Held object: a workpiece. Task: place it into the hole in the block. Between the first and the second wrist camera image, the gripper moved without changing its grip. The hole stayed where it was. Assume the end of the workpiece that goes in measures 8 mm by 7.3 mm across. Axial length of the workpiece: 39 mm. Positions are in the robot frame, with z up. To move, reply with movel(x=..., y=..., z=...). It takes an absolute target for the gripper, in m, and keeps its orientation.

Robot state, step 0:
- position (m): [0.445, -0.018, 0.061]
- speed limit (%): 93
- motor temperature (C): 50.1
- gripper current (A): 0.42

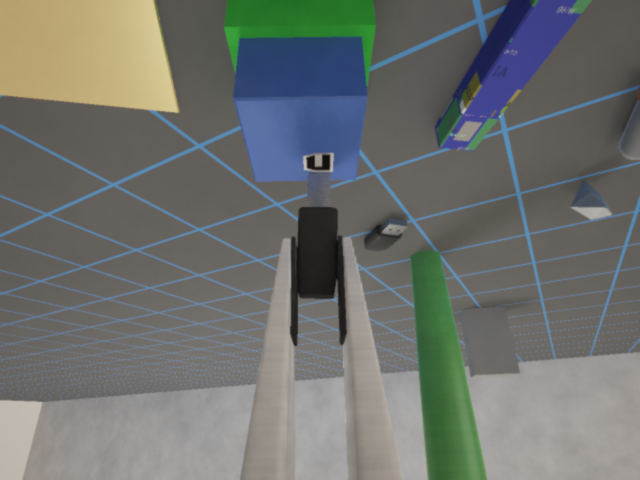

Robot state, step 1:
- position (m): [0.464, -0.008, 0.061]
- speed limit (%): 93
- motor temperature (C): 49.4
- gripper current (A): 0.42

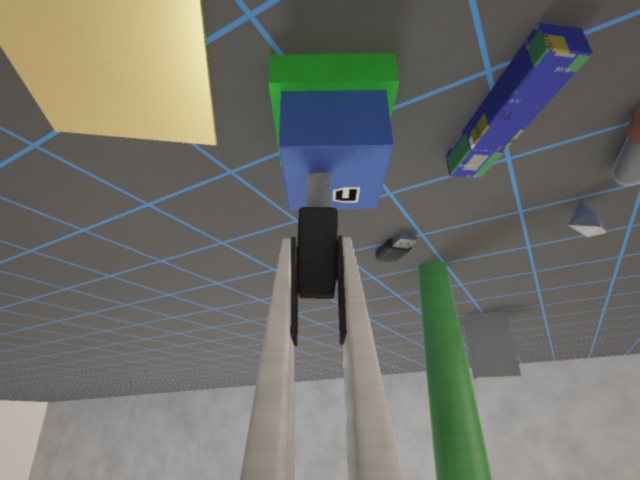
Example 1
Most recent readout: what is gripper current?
0.42 A

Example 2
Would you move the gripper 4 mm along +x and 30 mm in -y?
movel(x=0.468, y=-0.038, z=0.061)

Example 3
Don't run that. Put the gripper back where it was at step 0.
movel(x=0.445, y=-0.018, z=0.061)
